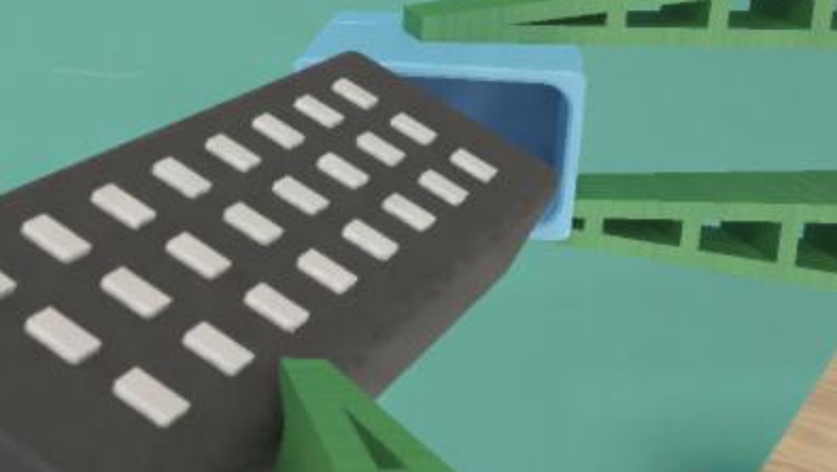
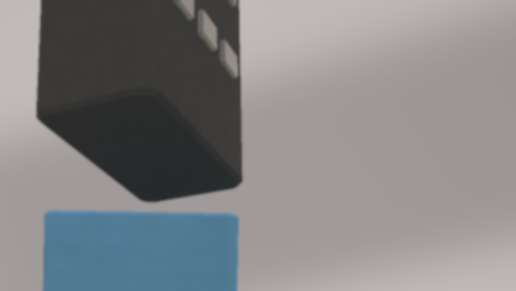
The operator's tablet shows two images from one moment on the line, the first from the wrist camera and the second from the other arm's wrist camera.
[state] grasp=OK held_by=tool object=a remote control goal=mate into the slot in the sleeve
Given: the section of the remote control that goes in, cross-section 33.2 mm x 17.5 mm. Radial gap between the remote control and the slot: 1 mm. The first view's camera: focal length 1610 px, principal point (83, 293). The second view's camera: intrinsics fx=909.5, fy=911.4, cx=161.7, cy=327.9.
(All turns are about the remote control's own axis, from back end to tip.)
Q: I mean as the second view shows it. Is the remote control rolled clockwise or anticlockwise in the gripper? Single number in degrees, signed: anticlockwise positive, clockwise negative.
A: 24
